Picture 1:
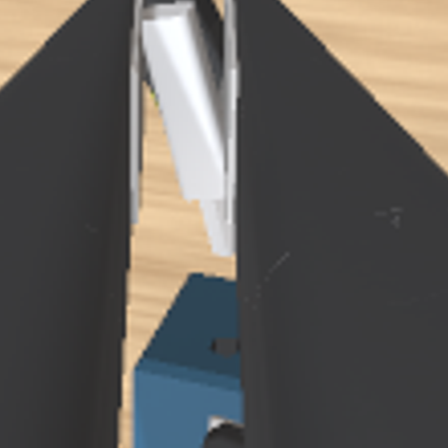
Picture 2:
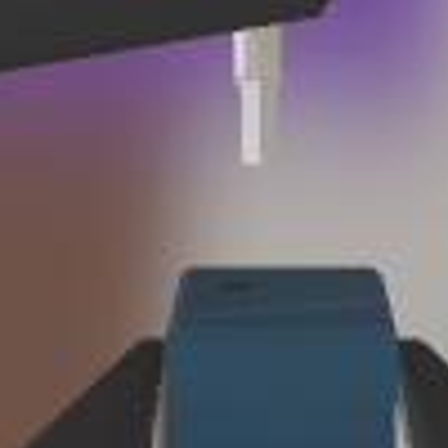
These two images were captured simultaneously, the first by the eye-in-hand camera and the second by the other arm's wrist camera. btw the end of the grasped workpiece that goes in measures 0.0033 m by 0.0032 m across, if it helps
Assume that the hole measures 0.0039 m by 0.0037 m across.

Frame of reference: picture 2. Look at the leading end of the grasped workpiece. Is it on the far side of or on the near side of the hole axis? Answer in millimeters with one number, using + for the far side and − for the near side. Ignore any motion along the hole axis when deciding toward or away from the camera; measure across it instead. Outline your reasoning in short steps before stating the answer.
Picture 2: tip at (260, 164), hole at (239, 286)
Picture 1: tip at (228, 249), hole at (226, 346)
Let g be the gap along the axis, d the offset away from picture 2's camera, and s the offset to the right in picture 2
s ≈ 2.0 mm
In picture 2 it looks 11.0 mm out along the axis: 0.97 g + 0.23 d = 11.0
In picture 1 it looks 0.0 mm across the axis (right is positive): -0.96 d + 0.26 s = 0.0
Solving: g = 11.2 mm, d = 0.5 mm
Answer: +0.5
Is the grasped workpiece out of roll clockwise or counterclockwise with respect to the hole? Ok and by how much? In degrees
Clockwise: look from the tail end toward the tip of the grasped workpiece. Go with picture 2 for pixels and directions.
Hard to tell from this view: probably between 6° clockwise and 26° counterclockwise. A closer look or another angle would help.
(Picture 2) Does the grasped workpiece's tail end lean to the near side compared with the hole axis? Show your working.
If it were straight, the grasped workpiece would be seen about 81° from end-on
It's seen about 95° from end-on
Its tail end leans 95 - 81 = 14° to the far side, so its tip points to the near side
Answer: No
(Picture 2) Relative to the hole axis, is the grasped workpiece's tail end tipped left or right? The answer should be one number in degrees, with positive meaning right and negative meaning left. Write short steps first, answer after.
Tip at (260, 164)
10 mm back along its center line: (258, 52)
If it were straight, that would be at (260, 51)
The difference has a component of 2.1 px left
At about 11.15 px/mm, that's 2.1 / 11.15 = 0.2 mm
Its tail end leans asin(0.2 / 10) = 1° that way, so its tip points right
Answer: -1
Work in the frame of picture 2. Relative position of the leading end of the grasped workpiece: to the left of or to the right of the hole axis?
Right
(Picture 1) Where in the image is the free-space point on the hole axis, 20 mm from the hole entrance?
(230, 188)
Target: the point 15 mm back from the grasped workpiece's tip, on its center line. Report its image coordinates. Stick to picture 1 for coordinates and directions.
(195, 125)
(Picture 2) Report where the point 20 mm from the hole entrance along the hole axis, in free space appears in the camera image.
(238, 66)
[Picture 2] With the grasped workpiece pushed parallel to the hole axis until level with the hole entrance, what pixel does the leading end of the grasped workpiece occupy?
(261, 284)
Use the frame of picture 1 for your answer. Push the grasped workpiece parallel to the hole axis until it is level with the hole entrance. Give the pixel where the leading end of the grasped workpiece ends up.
(226, 335)
